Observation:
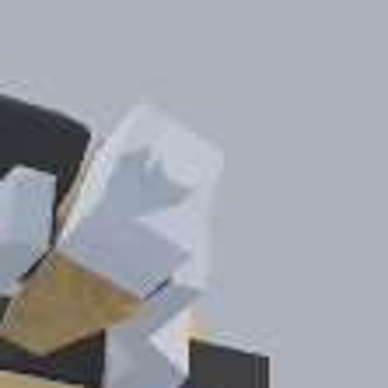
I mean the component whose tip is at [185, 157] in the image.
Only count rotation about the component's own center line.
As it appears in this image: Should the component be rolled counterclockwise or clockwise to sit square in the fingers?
counterclockwise
